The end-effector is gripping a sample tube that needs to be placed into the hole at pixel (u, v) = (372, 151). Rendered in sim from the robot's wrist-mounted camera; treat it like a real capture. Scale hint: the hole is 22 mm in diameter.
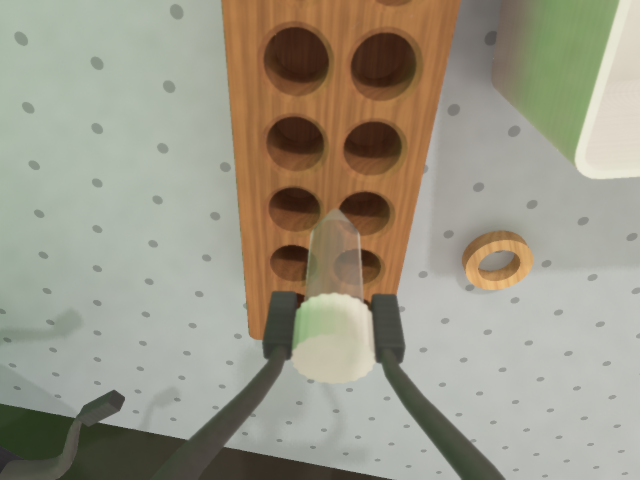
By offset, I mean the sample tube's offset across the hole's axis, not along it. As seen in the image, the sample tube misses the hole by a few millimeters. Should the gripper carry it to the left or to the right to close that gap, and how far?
To the right, 15.9 mm

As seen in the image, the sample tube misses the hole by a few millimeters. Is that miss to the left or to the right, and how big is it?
To the left, 15.9 mm

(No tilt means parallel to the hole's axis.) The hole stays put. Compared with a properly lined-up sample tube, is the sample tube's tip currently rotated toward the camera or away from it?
The tip is rotated 3° toward the camera.

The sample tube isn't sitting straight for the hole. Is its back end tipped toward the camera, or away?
Away

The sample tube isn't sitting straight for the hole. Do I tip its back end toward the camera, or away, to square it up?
Toward

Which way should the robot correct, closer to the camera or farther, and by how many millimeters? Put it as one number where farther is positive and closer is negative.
-24.0 mm

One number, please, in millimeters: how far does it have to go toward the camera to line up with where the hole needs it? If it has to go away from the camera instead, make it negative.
+24.0 mm
